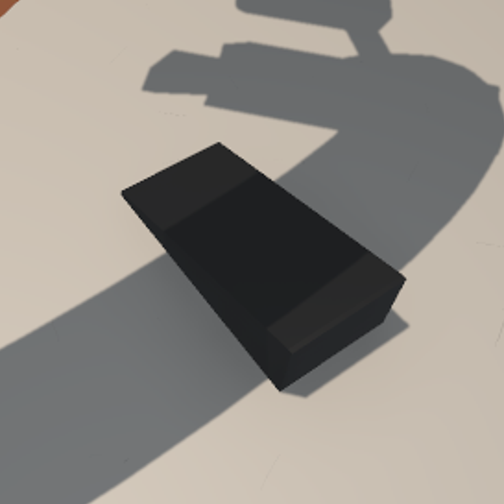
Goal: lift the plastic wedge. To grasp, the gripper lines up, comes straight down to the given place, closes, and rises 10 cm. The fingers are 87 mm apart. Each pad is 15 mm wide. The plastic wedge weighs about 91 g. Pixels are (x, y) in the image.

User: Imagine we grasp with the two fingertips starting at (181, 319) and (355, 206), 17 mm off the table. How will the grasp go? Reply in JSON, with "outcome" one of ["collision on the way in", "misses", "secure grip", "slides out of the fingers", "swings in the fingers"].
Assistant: {"outcome": "secure grip"}
